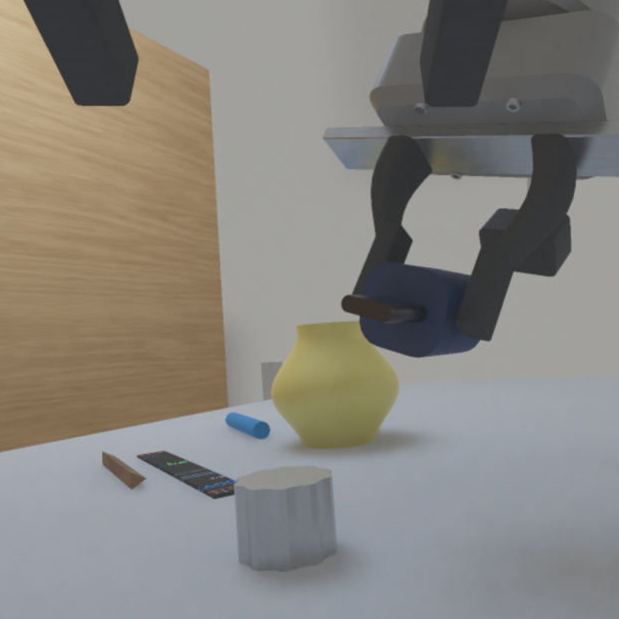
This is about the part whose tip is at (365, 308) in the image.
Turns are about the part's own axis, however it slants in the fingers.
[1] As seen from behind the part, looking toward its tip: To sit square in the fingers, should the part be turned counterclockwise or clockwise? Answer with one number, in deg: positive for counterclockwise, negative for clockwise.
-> -3
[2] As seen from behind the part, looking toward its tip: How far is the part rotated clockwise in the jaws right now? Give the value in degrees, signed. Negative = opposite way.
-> -3
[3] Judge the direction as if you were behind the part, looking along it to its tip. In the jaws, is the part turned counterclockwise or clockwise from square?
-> Counterclockwise
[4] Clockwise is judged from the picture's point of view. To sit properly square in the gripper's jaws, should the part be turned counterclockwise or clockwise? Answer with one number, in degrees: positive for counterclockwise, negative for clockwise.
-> +3
